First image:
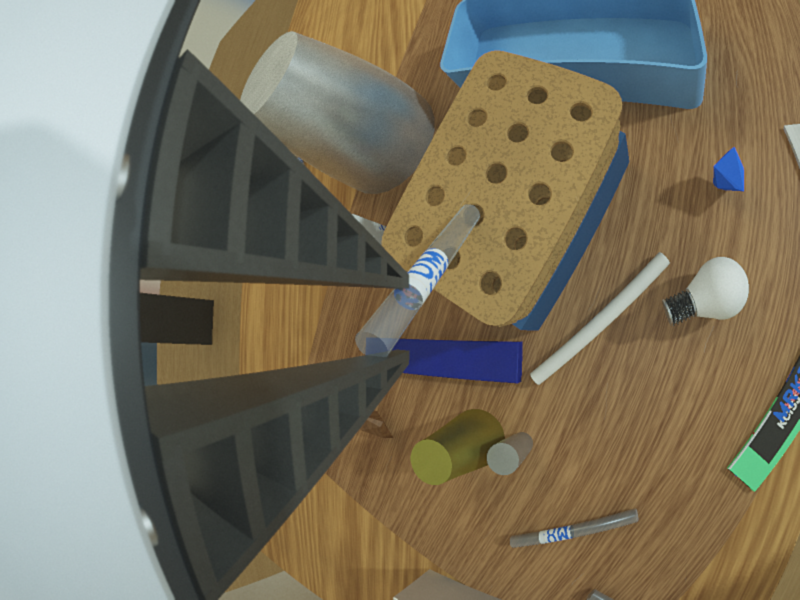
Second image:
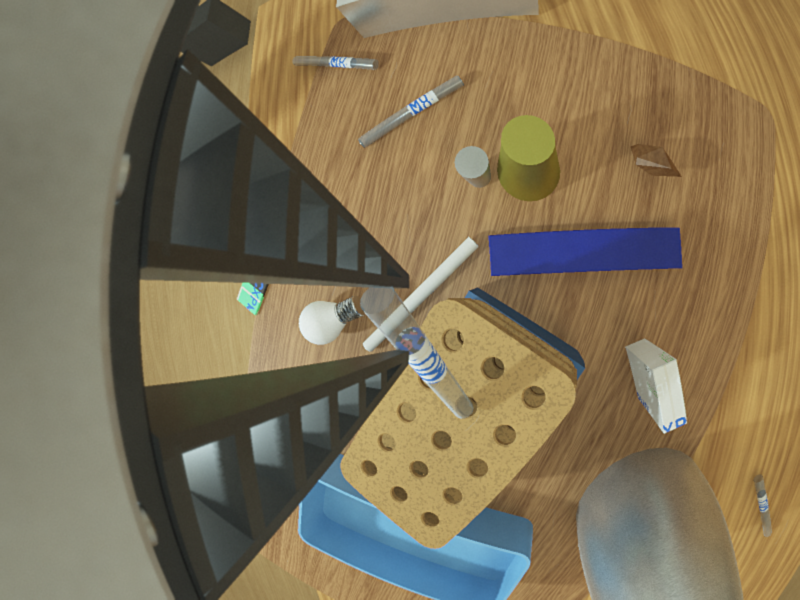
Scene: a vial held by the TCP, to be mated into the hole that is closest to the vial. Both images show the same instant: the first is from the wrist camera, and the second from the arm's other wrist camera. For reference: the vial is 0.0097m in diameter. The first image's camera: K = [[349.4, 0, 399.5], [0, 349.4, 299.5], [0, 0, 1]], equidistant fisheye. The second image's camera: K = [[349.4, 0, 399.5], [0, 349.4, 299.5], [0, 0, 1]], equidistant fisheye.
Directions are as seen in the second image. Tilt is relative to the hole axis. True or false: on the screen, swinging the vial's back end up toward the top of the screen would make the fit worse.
True
